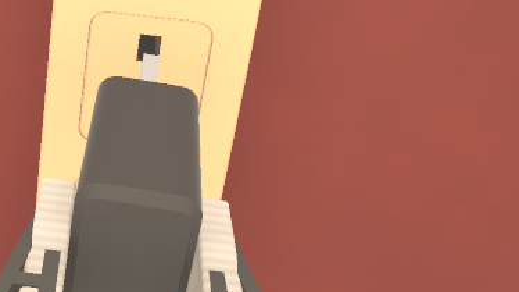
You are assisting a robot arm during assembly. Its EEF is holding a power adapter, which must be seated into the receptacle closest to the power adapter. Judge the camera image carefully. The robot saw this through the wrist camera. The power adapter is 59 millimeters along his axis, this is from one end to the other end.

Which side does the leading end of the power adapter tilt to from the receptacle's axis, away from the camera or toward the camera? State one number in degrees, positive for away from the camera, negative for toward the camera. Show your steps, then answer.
If it were straight, the power adapter would be seen about 32° from end-on
It's seen about 32° from end-on
Its back end leans 32 - 32 = 0°
Answer: 0

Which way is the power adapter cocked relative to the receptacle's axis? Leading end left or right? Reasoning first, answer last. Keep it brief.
Leading end at (143, 101)
50 mm back along its center line: (130, 238)
If it were straight, that would be at (143, 237)
The difference has a component of 13.3 px left
At about 5.09 px/mm, that's 13.3 / 5.09 = 2.6 mm
Its back end leans asin(2.6 / 50) = 3° that way, so its leading end points right
Answer: Right

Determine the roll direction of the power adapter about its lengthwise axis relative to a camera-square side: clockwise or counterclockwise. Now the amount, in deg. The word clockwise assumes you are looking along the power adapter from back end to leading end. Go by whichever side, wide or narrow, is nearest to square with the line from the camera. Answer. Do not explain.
Clockwise, 4°

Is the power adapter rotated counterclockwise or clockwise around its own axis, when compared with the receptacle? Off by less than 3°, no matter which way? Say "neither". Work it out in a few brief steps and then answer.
Across its leading end, its midline runs from (136, 99) to (151, 102)
Matched to the receptacle, that would run from (136, 100) to (151, 102)
So it's rolled about 1° clockwise
Answer: neither

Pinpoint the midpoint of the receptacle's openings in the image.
(143, 84)

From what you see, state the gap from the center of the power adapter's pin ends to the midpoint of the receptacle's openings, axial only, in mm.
10.5 mm

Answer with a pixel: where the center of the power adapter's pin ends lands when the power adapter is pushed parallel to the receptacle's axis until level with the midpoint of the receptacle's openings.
(143, 80)

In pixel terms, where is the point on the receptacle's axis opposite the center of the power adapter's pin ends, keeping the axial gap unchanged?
(143, 104)
